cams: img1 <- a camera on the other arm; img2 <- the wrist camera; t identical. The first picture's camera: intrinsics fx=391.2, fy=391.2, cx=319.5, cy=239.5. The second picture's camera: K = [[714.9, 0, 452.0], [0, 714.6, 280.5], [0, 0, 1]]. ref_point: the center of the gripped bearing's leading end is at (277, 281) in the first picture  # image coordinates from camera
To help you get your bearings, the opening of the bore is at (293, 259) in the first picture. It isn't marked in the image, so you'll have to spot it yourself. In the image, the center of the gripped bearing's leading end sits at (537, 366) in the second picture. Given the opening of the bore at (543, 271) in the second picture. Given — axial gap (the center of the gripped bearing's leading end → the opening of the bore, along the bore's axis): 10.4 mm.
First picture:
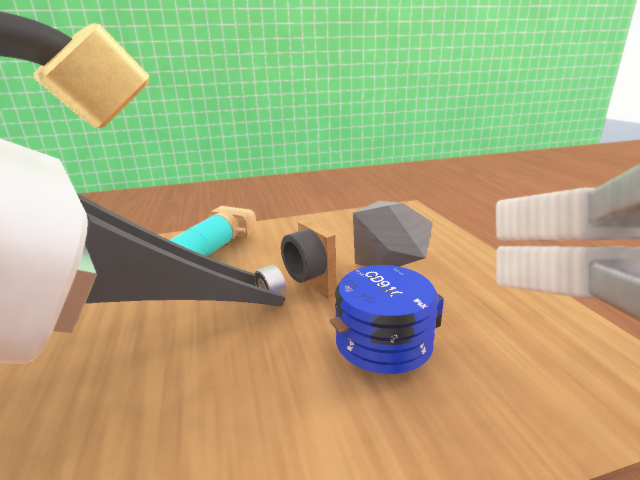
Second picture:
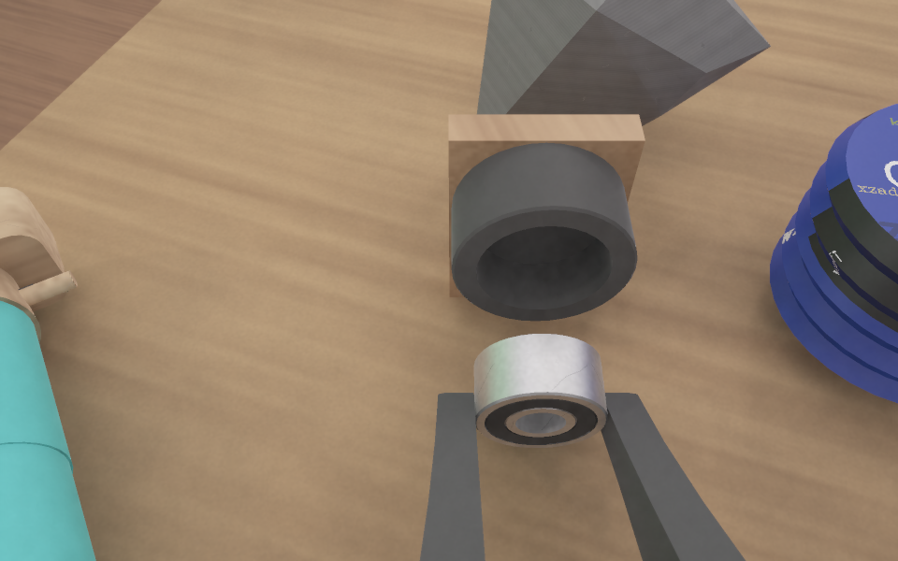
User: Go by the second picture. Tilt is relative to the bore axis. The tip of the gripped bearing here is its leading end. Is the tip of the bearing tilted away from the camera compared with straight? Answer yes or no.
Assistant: no

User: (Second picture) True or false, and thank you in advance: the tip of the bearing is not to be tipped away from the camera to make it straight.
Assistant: False

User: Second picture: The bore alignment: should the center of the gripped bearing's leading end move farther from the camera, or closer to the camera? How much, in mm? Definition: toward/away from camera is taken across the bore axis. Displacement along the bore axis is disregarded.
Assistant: closer, 10.4 mm

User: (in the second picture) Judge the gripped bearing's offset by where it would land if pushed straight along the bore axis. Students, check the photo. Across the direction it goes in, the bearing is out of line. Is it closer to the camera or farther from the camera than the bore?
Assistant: Farther
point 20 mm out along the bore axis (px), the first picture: (261, 270)
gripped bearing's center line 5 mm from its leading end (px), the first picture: (269, 284)
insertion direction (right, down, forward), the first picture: [0.81, -0.27, 0.52]
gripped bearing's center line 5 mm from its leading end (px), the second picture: (538, 395)
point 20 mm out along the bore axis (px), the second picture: (555, 387)
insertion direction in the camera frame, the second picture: [0.00, -0.80, 0.60]
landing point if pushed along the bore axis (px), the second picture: (532, 310)
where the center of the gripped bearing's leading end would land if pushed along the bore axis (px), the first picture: (293, 275)
